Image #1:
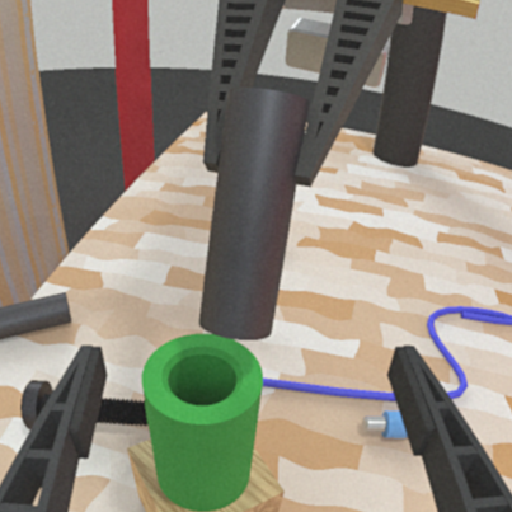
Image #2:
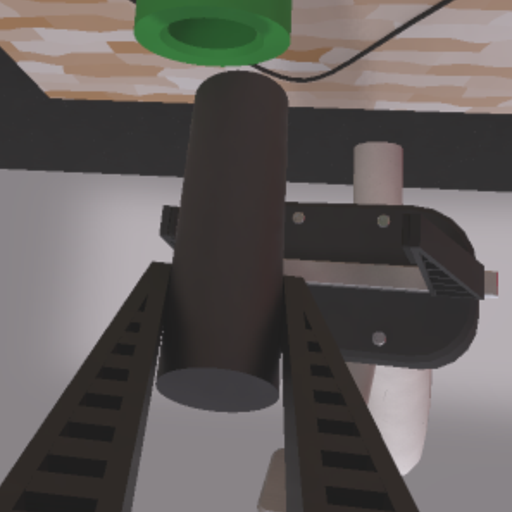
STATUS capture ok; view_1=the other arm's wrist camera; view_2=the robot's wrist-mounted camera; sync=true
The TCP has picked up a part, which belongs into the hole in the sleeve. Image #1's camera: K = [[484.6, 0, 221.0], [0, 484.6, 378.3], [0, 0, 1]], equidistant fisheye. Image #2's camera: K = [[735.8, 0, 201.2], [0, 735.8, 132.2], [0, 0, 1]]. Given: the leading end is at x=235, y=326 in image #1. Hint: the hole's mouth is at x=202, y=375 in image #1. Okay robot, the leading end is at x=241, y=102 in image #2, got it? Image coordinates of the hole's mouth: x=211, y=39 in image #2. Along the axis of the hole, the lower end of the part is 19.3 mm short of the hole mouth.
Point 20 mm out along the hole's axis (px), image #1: x=202, y=332
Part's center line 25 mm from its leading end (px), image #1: x=246, y=250
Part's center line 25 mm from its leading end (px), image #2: x=234, y=184
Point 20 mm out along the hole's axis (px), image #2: x=206, y=111
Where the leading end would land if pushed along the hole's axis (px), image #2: x=245, y=31
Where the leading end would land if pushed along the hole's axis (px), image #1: x=232, y=368
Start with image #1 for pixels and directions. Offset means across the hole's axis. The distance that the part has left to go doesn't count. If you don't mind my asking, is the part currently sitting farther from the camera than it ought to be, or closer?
farther
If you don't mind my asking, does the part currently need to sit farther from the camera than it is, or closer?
closer
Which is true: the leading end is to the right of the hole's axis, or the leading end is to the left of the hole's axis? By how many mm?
Right, 10.4 mm
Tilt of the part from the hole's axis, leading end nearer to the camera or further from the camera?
Nearer
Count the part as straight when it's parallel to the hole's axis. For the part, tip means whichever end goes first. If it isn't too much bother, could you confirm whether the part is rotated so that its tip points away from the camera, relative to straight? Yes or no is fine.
No
